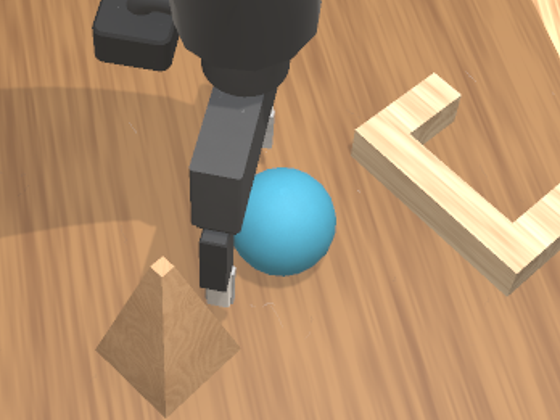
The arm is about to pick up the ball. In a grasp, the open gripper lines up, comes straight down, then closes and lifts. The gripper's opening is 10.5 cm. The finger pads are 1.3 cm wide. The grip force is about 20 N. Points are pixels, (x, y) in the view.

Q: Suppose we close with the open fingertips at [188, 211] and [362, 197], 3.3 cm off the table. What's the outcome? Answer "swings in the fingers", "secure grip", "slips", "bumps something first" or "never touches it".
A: secure grip
